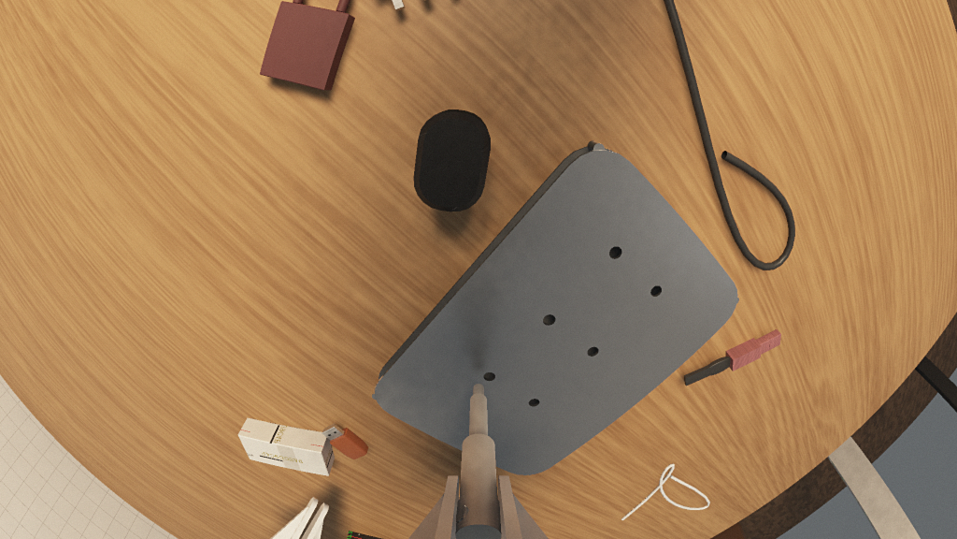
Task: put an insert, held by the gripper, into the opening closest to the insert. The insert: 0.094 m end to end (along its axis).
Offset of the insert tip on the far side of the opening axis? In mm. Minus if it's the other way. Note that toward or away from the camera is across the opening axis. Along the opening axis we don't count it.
0

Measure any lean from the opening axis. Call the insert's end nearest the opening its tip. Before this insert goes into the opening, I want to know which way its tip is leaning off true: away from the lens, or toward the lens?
Away from the lens

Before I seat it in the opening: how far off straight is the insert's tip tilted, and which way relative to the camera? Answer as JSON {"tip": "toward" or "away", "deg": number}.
{"tip": "away", "deg": 9.8}
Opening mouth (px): (489, 376)
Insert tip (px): (478, 387)
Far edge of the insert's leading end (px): (478, 392)
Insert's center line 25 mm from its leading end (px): (478, 416)
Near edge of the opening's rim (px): (489, 372)
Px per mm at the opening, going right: 1.9
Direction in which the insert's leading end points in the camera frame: [0.00, -0.27, 0.96]
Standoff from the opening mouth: 9 mm
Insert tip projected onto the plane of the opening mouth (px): (478, 377)
